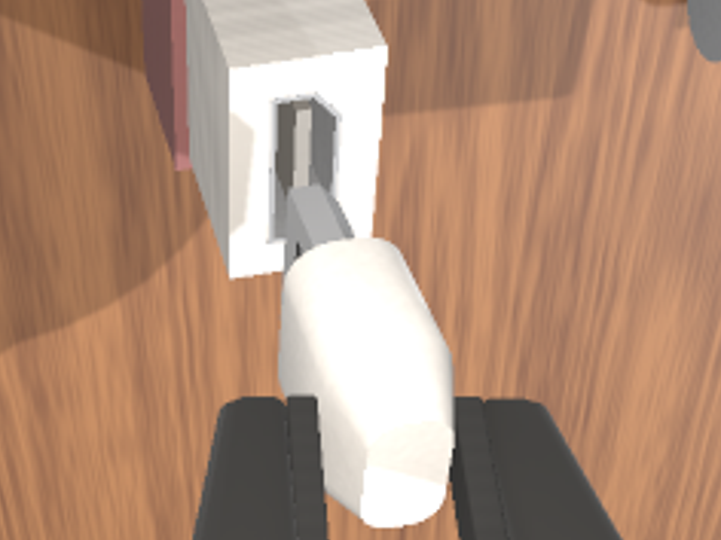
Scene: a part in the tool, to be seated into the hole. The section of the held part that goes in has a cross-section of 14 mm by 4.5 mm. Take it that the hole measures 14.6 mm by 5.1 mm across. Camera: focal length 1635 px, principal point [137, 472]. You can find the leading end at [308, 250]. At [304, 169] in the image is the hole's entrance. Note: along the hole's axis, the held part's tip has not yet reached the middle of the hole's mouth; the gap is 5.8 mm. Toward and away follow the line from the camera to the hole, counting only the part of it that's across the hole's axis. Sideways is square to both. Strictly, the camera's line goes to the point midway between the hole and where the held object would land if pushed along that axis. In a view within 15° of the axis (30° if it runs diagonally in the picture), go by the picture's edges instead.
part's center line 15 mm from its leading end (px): [358, 365]
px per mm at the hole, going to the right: 11.8
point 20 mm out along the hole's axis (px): [367, 325]
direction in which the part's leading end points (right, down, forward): [-0.19, -0.70, 0.69]
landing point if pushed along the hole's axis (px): [292, 207]

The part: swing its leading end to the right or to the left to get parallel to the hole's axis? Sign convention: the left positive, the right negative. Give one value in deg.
-1

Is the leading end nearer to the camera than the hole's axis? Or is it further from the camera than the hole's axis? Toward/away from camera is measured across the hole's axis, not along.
further

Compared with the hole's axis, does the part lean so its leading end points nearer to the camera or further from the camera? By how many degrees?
further, 2°

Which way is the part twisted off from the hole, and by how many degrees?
Clockwise, 2°

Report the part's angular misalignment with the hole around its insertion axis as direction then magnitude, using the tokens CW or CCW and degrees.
CW 2

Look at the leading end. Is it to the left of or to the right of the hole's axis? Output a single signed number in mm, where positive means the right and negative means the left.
-2.2

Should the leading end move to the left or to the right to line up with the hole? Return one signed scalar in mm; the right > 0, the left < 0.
2.2
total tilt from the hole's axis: 3°
